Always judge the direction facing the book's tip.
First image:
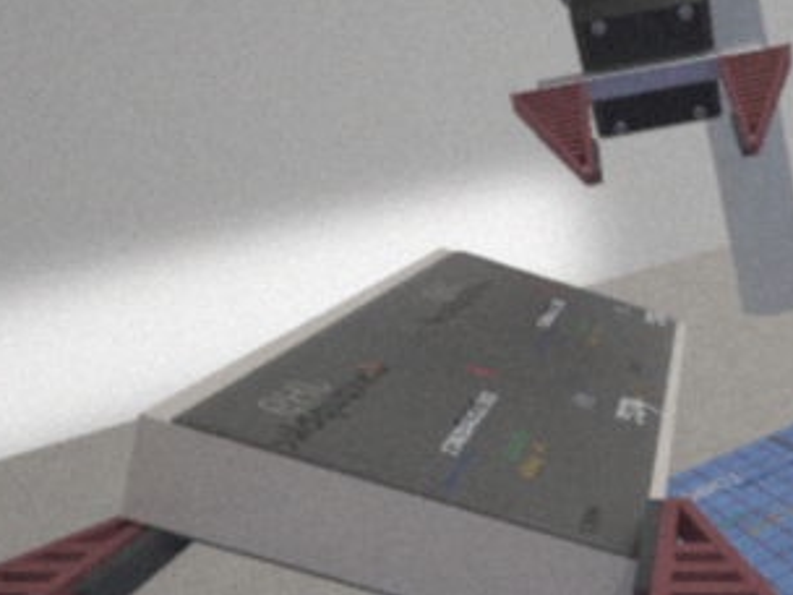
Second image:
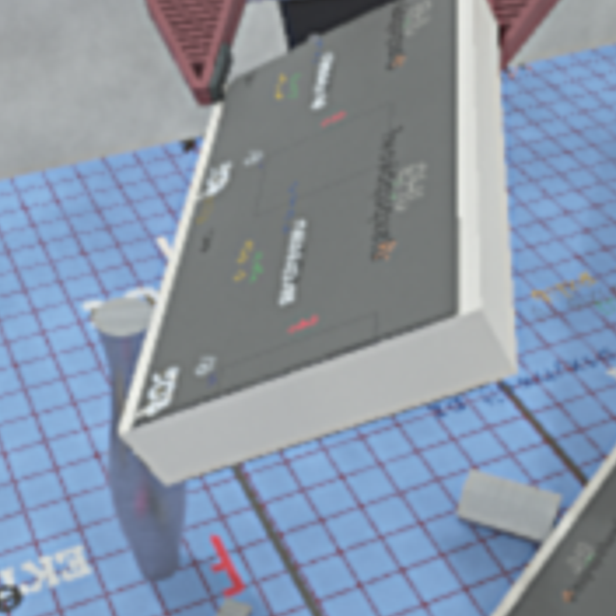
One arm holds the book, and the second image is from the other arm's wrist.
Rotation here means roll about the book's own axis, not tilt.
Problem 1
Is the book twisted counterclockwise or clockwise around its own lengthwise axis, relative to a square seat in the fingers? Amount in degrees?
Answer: 19° counterclockwise
